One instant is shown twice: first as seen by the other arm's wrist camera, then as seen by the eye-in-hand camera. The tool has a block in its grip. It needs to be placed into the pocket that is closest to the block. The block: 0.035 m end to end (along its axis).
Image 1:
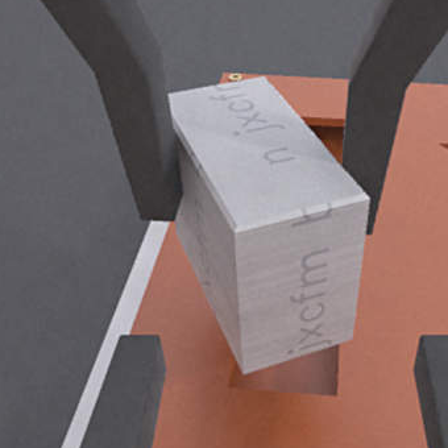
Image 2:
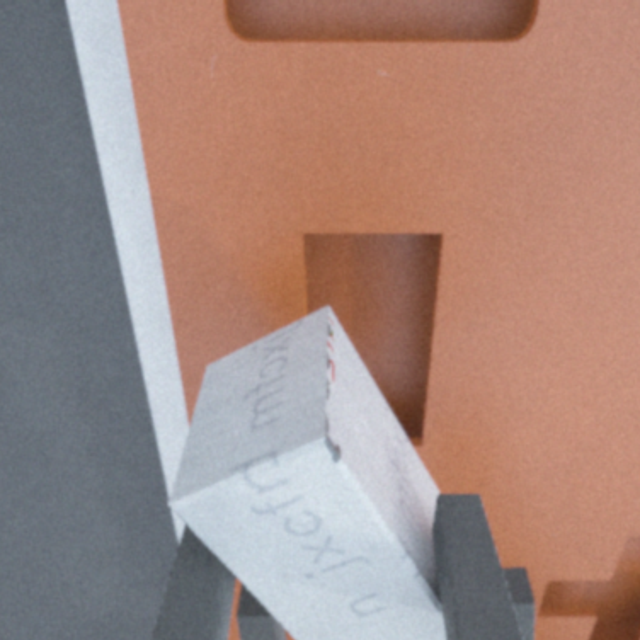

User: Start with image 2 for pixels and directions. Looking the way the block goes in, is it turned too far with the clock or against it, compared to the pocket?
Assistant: Against it
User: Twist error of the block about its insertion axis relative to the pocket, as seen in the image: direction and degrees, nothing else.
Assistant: counterclockwise 28°
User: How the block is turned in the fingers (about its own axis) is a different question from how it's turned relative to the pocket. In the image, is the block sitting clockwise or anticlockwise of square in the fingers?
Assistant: anticlockwise
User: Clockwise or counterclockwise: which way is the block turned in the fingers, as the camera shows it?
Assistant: counterclockwise
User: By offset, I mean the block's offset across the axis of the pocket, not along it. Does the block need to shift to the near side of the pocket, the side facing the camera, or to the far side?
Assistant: near
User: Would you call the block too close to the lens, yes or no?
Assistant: No
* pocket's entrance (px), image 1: (291, 315)
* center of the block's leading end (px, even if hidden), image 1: (257, 284)
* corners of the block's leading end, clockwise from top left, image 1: (180, 237), (266, 215), (347, 340), (245, 373)
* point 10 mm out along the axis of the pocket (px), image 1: (291, 284)
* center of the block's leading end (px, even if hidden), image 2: (332, 432)
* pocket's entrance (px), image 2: (369, 351)
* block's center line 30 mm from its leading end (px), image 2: (331, 558)
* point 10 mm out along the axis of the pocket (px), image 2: (371, 380)
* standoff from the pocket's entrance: 16.1 mm
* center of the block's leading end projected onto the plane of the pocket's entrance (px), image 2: (333, 383)
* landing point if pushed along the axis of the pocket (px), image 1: (258, 335)
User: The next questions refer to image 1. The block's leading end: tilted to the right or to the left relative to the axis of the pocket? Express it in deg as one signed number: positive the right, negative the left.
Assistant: 0
